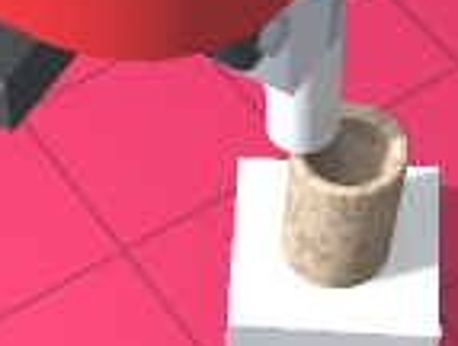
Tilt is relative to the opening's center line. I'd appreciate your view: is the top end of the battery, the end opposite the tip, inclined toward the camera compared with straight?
Yes

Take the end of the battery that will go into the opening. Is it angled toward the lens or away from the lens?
Away from the lens

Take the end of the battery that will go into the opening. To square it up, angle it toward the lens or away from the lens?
Toward the lens

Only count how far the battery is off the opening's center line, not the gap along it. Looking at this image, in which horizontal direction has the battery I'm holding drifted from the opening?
To the left.

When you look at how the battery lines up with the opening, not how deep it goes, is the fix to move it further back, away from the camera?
No

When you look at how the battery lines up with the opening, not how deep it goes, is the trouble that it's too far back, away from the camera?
Yes

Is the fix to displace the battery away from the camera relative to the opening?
No
